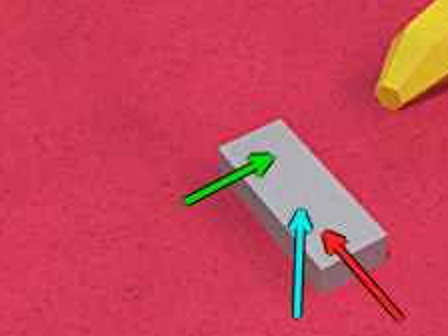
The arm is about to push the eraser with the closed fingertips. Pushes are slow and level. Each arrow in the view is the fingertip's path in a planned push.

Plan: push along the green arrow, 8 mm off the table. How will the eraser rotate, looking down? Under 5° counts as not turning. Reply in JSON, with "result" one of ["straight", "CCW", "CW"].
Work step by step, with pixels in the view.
The push goes from [186, 201] to [269, 158].
In the view, it goes mostly right.
The center of mass is at [299, 203].
The push's line passes above the center of mass.
Pushing right, above the center of mass, turns it clockwise.
Answer: {"result": "CW"}
